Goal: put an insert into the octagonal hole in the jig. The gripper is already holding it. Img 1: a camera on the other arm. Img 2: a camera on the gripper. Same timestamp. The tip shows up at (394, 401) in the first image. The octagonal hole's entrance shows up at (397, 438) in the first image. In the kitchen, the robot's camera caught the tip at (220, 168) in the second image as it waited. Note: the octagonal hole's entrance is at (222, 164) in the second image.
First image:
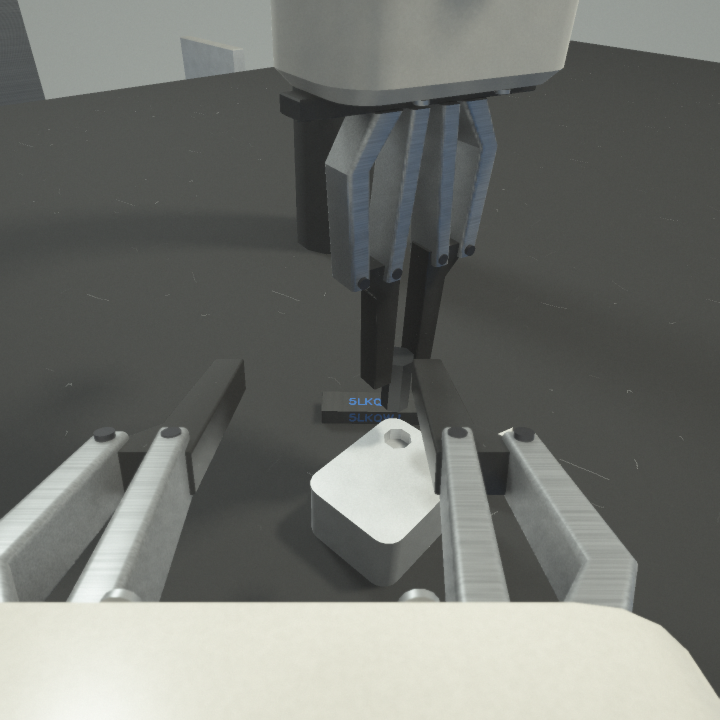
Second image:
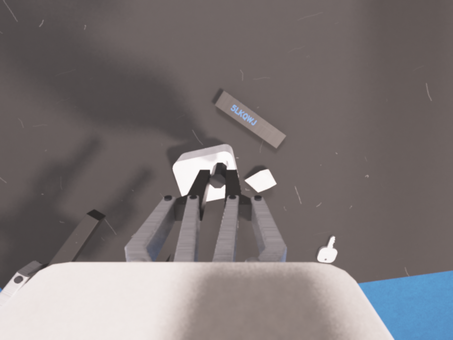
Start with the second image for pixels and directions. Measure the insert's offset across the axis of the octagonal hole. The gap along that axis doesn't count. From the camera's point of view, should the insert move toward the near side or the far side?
Toward the far side.
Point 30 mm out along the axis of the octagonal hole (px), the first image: (402, 392)
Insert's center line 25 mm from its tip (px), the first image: (398, 361)
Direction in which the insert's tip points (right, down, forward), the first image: [-0.03, 0.77, 0.64]
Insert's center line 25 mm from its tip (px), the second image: (217, 179)
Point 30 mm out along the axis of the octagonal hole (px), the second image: (220, 175)
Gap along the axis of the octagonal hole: 21.7 mm
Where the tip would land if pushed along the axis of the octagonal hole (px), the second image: (221, 161)
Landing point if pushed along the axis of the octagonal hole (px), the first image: (391, 434)
